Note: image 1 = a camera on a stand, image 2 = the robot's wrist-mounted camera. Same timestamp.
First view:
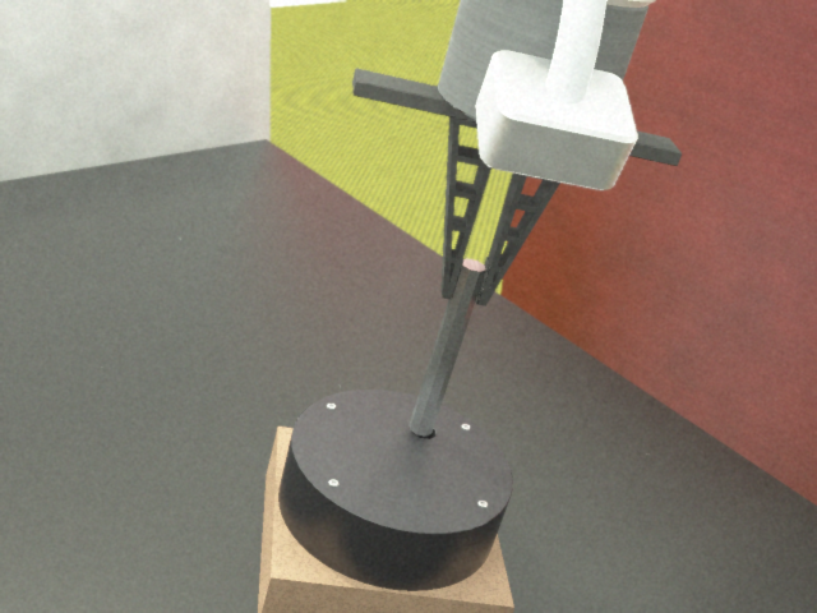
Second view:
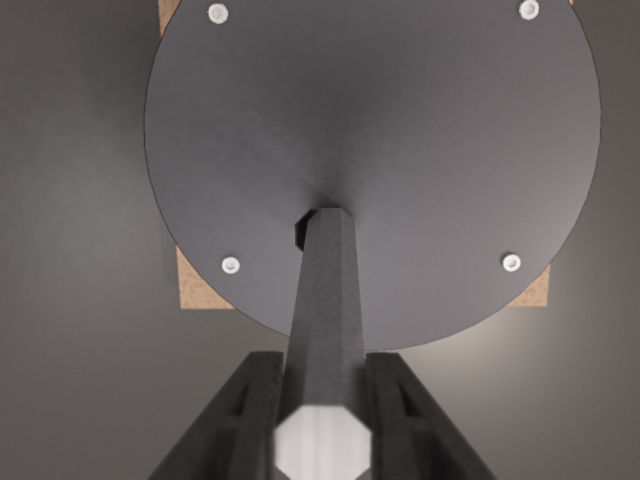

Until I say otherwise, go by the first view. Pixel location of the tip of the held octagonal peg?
[420, 428]
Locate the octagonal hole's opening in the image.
[423, 430]
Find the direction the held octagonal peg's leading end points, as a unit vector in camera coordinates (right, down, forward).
[-0.25, 0.85, 0.45]
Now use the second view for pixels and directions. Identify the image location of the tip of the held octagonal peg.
[331, 230]
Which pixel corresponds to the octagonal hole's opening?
[321, 234]
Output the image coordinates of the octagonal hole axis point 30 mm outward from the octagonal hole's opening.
[320, 279]
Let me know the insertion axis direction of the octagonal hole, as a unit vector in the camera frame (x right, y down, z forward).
[0.01, -0.29, 0.96]
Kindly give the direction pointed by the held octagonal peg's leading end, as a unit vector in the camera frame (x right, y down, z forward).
[0.03, -0.29, 0.96]
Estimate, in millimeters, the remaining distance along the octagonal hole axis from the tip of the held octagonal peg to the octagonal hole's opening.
1.7 mm
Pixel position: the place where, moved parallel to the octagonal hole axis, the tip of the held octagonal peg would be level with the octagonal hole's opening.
[331, 228]
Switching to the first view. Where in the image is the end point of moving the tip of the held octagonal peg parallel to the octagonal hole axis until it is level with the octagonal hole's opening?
[419, 431]
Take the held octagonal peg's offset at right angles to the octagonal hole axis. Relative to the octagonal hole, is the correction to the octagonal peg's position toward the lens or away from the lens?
Away from the lens
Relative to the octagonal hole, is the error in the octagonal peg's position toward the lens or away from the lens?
Toward the lens
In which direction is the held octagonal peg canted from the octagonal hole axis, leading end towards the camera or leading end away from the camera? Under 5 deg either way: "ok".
ok
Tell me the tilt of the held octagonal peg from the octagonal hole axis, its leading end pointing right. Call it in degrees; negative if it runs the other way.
-1
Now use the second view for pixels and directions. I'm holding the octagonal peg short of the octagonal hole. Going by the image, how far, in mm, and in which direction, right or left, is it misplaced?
2.1 mm, right
